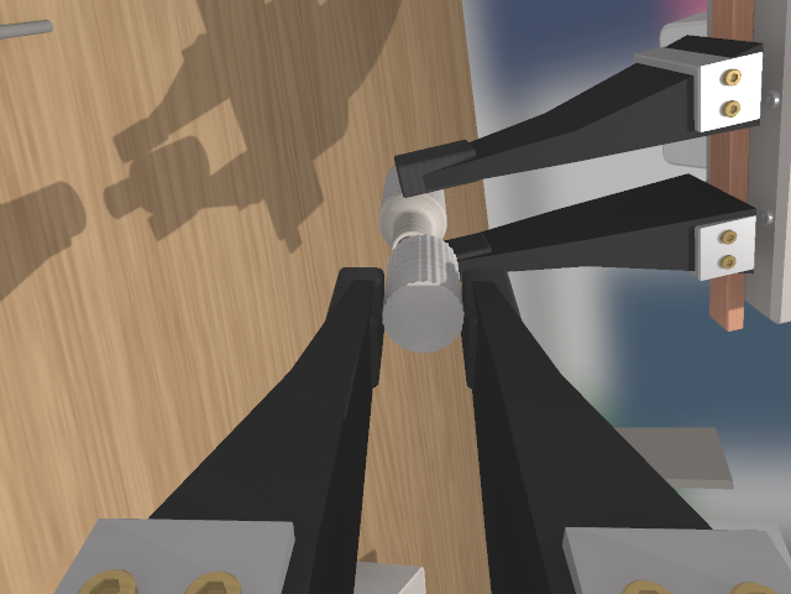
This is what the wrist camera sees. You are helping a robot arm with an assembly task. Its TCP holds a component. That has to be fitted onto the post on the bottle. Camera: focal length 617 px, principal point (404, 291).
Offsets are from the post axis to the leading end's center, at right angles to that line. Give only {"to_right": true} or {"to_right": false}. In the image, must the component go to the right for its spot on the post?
{"to_right": false}
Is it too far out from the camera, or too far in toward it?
Too far in toward the camera, 5.1 mm.
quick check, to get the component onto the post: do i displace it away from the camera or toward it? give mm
away from the camera, 5.1 mm
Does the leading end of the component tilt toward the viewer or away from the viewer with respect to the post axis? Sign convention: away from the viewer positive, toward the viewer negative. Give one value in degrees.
0
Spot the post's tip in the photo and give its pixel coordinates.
(411, 251)
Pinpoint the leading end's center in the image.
(422, 266)
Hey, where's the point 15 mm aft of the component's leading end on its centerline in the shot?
(422, 295)
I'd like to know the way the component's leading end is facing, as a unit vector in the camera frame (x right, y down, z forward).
[0.02, -0.45, 0.89]
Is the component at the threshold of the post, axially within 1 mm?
No
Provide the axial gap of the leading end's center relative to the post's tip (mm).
21.8
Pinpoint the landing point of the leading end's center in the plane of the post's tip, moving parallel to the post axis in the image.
(422, 233)
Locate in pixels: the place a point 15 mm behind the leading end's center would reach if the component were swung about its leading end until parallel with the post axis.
(422, 295)
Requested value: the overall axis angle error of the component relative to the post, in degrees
0
